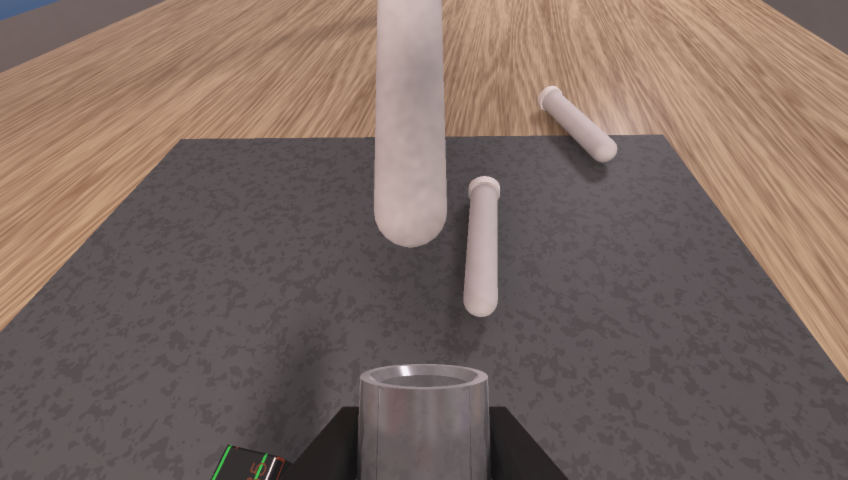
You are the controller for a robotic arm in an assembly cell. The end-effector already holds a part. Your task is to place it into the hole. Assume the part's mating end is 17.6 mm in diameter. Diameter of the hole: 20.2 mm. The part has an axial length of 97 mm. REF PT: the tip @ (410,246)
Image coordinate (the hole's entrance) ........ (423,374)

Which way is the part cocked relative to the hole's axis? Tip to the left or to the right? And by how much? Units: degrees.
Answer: right, 0.7 deg
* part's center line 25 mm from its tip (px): (410,148)
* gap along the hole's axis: 28.9 mm
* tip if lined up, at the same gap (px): (423,246)
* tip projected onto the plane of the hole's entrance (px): (409,374)
